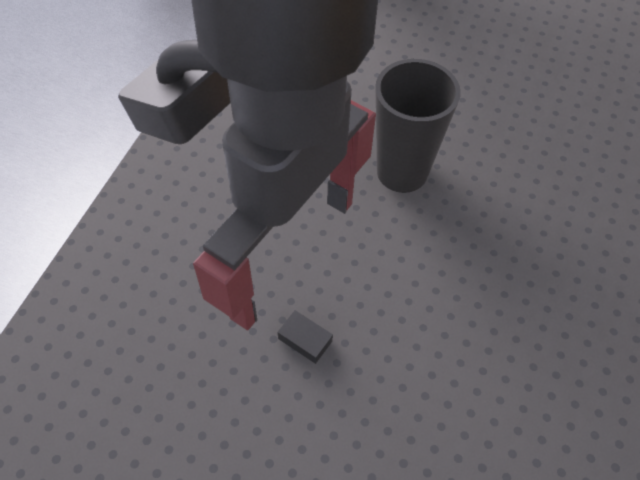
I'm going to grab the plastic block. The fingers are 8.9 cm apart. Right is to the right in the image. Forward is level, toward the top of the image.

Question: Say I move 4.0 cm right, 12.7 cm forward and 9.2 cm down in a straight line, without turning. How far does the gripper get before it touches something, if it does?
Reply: About 9.1 cm
